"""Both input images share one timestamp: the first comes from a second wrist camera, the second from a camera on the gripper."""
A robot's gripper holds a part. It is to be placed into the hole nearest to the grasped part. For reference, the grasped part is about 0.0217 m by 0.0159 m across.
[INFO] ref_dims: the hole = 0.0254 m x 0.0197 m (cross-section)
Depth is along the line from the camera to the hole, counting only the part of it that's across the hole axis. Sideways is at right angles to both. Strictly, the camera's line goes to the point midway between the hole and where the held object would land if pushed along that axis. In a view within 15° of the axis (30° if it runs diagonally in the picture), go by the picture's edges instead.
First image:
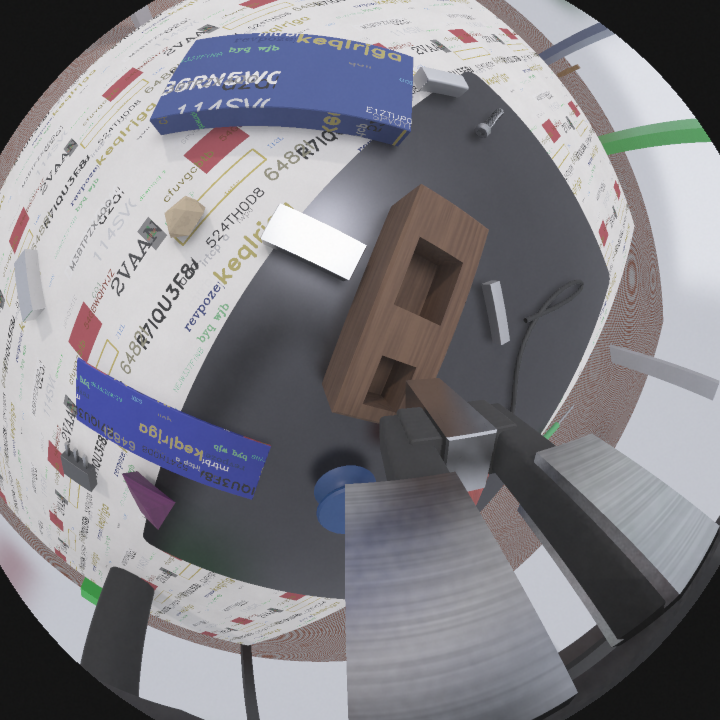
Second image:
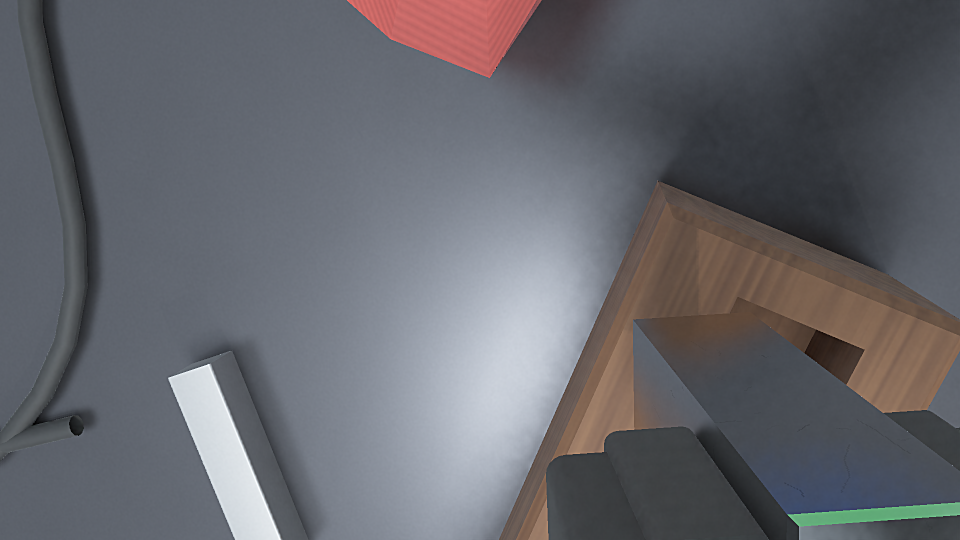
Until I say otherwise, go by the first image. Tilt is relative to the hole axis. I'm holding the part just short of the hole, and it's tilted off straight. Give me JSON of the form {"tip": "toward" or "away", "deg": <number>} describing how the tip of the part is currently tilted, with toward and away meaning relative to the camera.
{"tip": "away", "deg": 10.5}

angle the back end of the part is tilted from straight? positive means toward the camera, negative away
+10.5°

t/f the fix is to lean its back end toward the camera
false

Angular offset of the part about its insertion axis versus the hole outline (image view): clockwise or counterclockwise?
counterclockwise

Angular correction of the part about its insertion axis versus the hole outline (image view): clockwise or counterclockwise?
clockwise

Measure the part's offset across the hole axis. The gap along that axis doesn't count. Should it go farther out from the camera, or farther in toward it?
Farther in toward the camera, 12 mm.

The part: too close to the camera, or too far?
Too far
